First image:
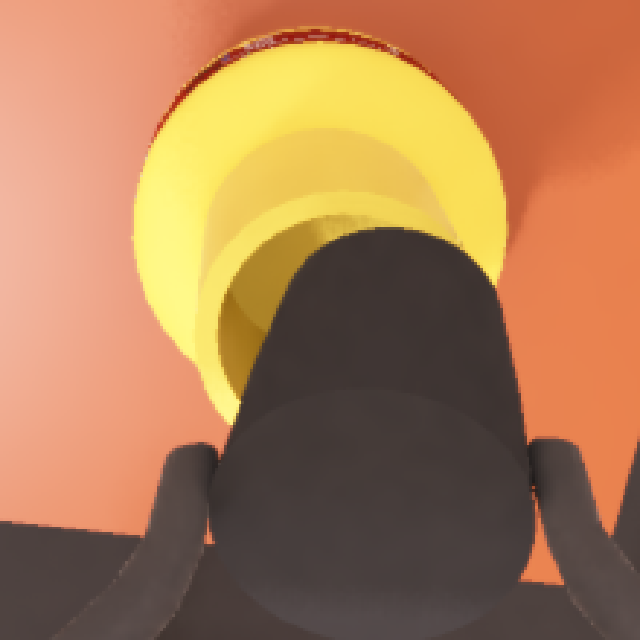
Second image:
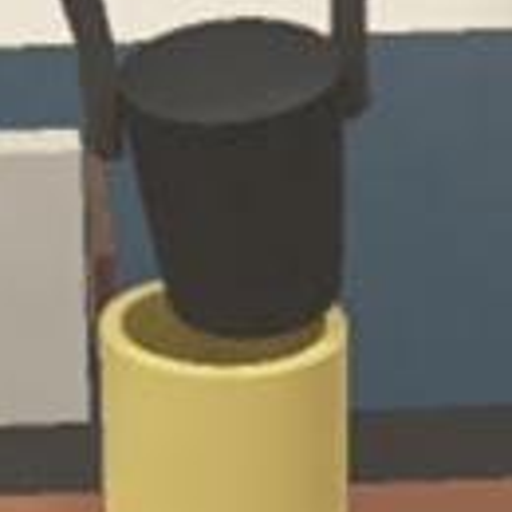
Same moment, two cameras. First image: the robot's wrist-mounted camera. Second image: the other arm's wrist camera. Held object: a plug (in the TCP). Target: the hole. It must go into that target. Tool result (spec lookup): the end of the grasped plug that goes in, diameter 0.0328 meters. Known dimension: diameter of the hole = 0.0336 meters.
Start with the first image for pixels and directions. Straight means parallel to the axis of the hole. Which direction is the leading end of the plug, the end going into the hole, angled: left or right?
right
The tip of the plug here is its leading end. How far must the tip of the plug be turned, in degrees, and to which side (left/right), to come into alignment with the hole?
11 degrees, left
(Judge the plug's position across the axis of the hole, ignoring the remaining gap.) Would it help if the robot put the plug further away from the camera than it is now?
Yes
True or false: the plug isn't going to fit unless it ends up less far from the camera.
False
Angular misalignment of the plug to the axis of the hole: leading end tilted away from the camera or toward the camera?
toward
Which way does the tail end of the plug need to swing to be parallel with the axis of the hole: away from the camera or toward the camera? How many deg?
9° toward
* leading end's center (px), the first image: (391, 327)
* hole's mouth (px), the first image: (343, 336)
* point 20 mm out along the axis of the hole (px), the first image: (354, 393)
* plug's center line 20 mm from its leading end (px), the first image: (382, 415)
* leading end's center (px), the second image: (252, 283)
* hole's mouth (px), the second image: (222, 321)
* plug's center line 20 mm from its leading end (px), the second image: (241, 179)
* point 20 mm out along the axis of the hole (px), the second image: (220, 203)
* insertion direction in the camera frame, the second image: [0.03, 0.99, 0.16]
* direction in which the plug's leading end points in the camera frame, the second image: [0.14, 0.91, 0.38]
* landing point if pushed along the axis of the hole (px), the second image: (253, 310)
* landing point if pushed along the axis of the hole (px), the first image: (388, 315)
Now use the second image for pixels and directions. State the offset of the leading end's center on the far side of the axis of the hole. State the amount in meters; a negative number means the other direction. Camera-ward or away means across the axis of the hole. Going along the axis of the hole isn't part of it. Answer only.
0.004
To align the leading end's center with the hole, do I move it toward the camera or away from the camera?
toward
